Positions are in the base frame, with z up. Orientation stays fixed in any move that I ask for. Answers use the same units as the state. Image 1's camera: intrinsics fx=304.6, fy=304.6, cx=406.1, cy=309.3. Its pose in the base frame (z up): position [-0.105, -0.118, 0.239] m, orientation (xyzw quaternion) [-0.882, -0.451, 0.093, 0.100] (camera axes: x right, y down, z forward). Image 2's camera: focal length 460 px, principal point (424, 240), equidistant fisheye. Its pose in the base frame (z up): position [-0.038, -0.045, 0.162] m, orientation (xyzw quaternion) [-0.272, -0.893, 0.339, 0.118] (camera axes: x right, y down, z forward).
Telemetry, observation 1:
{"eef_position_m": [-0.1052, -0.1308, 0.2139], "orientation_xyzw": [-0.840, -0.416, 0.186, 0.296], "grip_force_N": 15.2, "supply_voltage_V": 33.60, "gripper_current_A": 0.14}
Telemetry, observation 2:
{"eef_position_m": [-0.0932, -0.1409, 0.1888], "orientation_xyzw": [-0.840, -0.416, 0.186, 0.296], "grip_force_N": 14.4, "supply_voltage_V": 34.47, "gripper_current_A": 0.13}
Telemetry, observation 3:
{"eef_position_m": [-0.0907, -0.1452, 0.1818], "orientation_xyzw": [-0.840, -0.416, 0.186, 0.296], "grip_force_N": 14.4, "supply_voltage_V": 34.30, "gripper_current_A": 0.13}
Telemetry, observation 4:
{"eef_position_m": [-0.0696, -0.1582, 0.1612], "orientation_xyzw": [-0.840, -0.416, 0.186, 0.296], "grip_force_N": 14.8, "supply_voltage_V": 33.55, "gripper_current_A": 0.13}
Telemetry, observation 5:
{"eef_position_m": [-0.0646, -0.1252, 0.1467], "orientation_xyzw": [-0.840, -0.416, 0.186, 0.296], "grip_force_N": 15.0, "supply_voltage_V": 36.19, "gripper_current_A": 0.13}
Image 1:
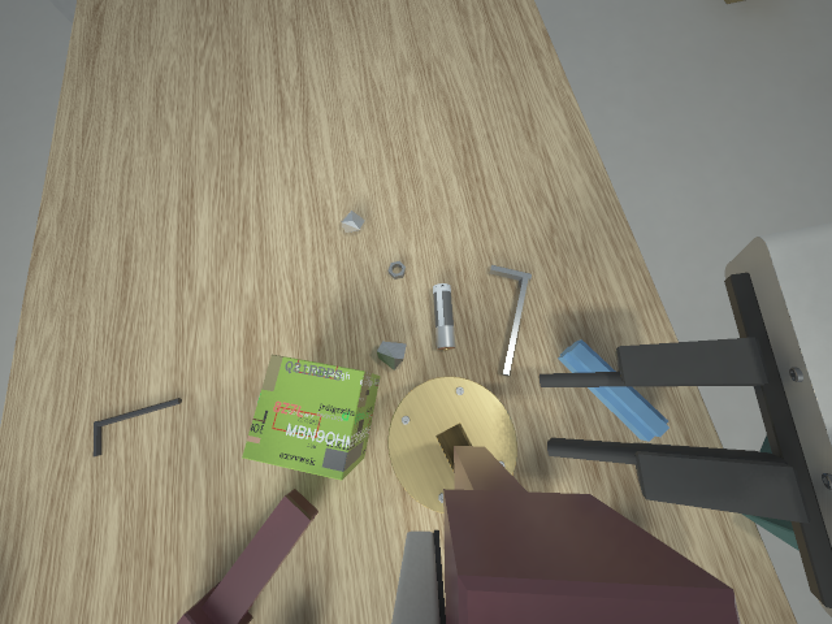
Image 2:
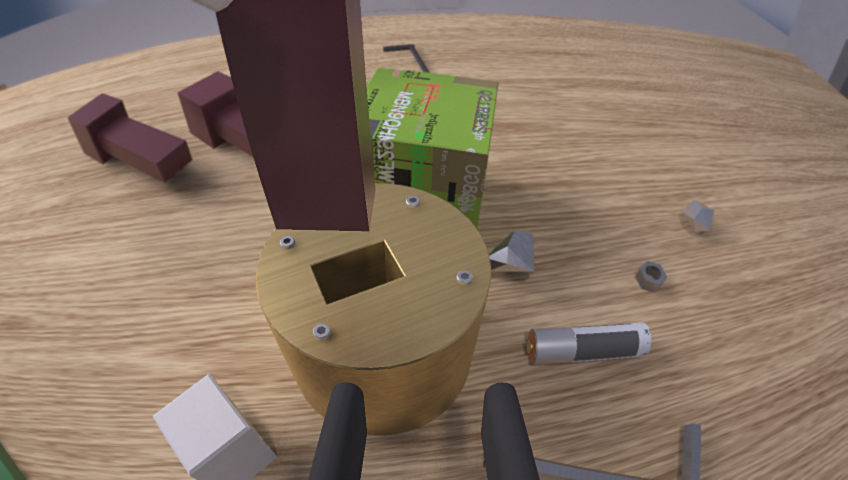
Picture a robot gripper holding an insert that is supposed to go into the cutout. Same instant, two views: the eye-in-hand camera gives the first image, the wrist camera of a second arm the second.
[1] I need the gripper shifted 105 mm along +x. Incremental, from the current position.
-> [0.1050, 0.0000, 0.0000]
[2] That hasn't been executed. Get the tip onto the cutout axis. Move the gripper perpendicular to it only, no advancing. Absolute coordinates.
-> [-0.0701, -0.1242, 0.1467]
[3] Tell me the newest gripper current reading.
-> 0.13 A
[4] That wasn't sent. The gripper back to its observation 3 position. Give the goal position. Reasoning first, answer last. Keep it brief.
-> Now at [-0.0646, -0.1252, 0.1467]
Move by [-0.0261, -0.0200, 0.0351]
x: -0.0646 - 0.0261 = -0.0907
y: -0.1252 - 0.0200 = -0.1452
z: 0.1467 + 0.0351 = 0.1818
=> [-0.0907, -0.1452, 0.1818]
